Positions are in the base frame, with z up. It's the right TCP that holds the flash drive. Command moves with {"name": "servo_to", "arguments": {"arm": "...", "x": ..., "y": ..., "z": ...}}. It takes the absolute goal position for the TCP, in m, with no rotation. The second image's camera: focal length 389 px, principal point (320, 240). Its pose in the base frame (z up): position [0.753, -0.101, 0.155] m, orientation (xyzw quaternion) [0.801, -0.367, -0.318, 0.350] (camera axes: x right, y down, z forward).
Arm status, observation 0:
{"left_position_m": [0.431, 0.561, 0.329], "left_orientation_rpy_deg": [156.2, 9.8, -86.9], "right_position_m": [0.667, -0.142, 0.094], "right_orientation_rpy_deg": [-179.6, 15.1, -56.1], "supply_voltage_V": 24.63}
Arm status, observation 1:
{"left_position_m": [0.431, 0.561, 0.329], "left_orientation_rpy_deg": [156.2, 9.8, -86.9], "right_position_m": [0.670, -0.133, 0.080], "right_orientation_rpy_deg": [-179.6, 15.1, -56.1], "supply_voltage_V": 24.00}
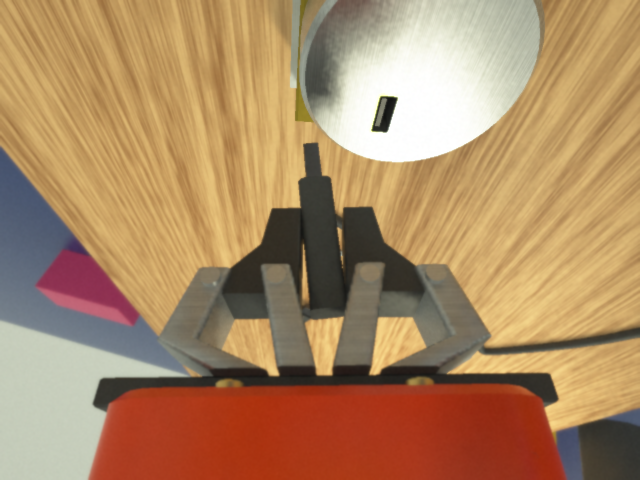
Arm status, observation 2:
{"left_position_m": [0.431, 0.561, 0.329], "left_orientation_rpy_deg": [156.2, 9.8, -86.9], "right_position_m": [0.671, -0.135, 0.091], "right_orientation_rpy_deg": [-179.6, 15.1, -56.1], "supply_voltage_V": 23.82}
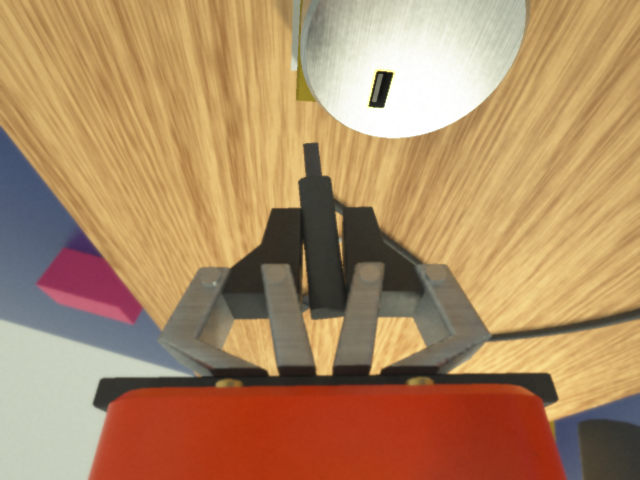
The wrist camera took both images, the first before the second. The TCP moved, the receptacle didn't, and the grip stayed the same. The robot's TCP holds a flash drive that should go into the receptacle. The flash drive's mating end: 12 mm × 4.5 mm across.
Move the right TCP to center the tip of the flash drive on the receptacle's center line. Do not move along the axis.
{"name": "servo_to", "arguments": {"arm": "right", "x": 0.693, "y": -0.145, "z": 0.086}}
